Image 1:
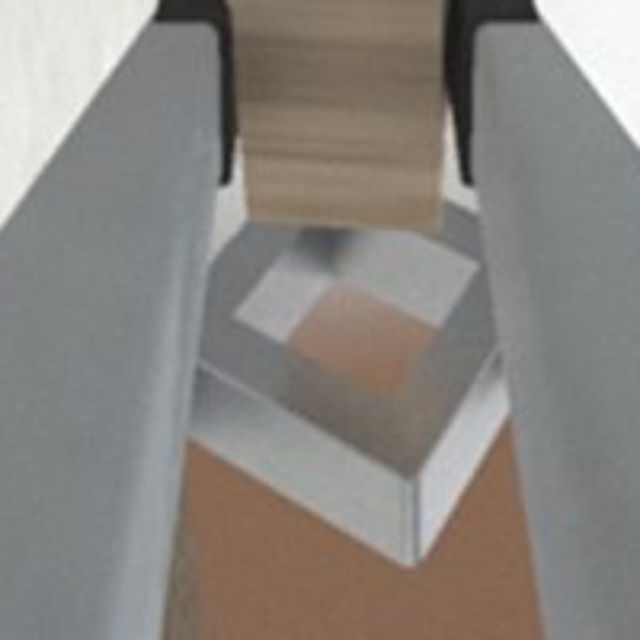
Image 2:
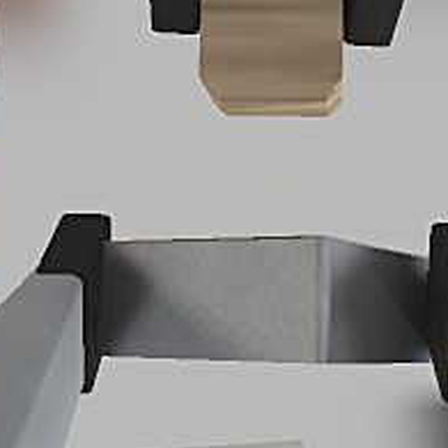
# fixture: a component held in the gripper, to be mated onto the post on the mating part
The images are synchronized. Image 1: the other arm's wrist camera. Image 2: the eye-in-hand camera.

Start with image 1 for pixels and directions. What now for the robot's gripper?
Twist the component 25.9° clockwise, as seen from its tail end. Then push it straight on.
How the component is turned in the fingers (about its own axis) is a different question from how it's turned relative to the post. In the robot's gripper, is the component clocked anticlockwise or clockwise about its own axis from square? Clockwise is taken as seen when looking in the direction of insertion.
Anticlockwise
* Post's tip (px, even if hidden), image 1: (353, 167)
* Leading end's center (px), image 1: (358, 289)
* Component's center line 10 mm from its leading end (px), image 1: (360, 355)
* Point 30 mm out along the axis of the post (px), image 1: (361, 370)
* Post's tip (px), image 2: (274, 106)
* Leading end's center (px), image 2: (271, 249)
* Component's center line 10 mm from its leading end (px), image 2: (269, 333)
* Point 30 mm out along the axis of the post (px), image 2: (269, 352)
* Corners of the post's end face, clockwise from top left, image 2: (216, 95), (326, 96), (327, 116), (227, 115)
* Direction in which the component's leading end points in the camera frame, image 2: [0.02, -0.96, 0.29]
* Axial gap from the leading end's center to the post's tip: 17.8 mm
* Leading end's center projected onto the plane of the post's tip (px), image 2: (274, 107)
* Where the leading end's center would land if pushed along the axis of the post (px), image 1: (353, 164)
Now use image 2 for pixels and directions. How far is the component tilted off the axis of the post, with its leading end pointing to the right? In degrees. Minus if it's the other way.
0.2
